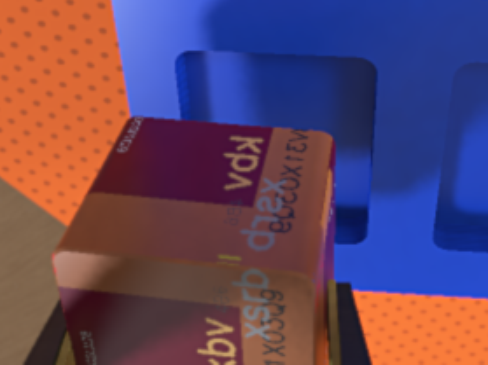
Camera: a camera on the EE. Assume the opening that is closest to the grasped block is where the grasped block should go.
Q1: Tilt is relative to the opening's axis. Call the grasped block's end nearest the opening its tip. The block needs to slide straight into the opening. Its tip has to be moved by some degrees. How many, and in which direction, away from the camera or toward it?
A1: 4 degrees, toward the camera.
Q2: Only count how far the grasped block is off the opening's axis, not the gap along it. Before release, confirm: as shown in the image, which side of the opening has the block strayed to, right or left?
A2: Left
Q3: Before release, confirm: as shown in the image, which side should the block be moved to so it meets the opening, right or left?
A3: Right
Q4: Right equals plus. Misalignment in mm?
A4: -5.3 mm
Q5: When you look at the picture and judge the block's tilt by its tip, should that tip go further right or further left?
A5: The tip should go further left.
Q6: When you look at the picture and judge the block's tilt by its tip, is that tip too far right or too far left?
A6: The tip is too far right.
